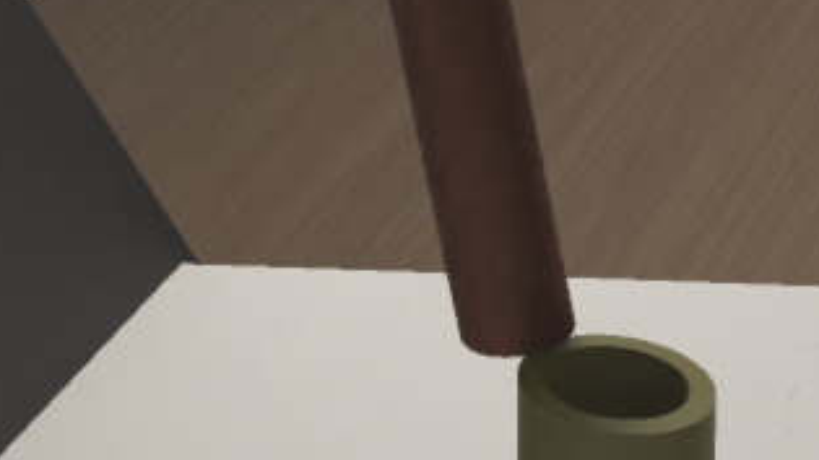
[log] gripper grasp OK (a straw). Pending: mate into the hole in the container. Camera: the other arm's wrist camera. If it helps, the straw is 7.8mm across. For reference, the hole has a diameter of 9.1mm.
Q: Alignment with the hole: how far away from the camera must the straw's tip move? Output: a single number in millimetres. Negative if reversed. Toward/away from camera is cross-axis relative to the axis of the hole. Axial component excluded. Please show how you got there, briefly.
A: Tip at (517, 328), hole at (615, 381)
Gap along the axis ≈ 0.9 mm
Pushed straight in, it lands at (517, 340)
Its miss has a component of 31.8 px farther from the camera
Scale that way ≈ 7.58 px/mm
Offset = 31.8 / 7.58 = 4.2 mm
Answer: -4.2
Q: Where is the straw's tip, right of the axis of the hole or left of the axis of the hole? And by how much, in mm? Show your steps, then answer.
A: Tip at (517, 328), hole at (615, 381)
Gap along the axis ≈ 0.9 mm
Pushed straight in, it lands at (517, 340)
Its miss has a component of 98.3 px left
Scale that way ≈ 15.74 px/mm
Offset = 98.3 / 15.74 = 6.2 mm
Answer: left, 6.2 mm
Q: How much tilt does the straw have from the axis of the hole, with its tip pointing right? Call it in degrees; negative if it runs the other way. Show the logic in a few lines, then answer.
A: Tip at (517, 328)
20 mm back along its center line: (459, 48)
If it were straight, that would be at (517, 45)
The difference has a component of 58.1 px left
At about 15.58 px/mm, that's 58.1 / 15.58 = 3.7 mm
Its tail end leans asin(3.7 / 20) = 11° that way, so its tip points right
Answer: 11
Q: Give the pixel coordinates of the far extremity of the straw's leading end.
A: (519, 302)
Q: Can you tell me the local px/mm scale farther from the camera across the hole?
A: 8.0
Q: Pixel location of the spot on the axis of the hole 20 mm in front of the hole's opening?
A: (619, 83)
